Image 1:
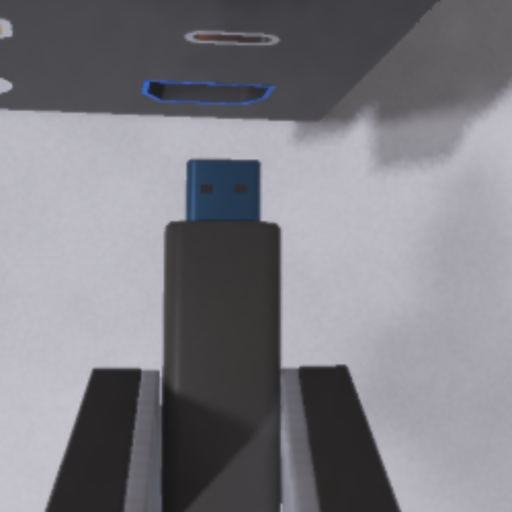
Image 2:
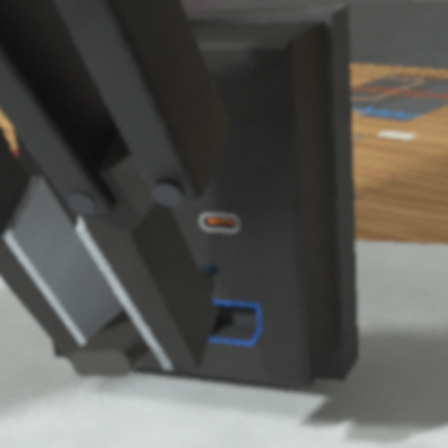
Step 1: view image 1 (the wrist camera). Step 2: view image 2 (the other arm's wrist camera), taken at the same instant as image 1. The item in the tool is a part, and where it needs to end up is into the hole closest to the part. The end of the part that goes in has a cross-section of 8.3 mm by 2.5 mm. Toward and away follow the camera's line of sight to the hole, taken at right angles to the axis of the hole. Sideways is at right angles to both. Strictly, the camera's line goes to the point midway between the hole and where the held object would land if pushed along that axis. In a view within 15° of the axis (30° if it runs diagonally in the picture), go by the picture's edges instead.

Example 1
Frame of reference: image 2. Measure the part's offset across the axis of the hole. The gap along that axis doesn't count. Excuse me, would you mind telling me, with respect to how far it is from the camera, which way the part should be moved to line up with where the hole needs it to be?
Nearer the camera
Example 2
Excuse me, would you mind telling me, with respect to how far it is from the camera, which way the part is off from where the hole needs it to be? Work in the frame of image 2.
Too far from the camera
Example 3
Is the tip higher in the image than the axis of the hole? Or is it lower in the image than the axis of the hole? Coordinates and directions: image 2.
Lower
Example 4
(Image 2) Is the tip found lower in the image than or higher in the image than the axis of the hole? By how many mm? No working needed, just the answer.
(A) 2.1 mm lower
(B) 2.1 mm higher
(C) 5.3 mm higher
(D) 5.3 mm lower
D
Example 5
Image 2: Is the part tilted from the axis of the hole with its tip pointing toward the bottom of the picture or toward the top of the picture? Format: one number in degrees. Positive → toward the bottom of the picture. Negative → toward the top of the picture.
0
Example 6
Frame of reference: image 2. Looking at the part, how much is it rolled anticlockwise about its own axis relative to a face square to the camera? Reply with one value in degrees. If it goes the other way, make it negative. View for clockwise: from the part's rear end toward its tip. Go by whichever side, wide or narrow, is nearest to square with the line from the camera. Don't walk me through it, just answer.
-34
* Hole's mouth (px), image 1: [232, 38]
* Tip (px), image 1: [223, 160]
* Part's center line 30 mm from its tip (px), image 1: [221, 435]
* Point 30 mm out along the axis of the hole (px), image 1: [229, 322]
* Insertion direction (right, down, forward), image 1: [0.01, -0.98, 0.22]
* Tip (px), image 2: [202, 270]
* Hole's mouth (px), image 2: [219, 222]
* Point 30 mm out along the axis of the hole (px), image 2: [163, 271]
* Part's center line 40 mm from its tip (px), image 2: [117, 348]
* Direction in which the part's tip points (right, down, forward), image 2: [0.40, -0.45, 0.80]
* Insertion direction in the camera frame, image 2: [0.40, -0.45, 0.80]
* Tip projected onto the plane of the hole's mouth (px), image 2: [223, 250]
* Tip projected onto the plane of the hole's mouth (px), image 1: [225, 55]
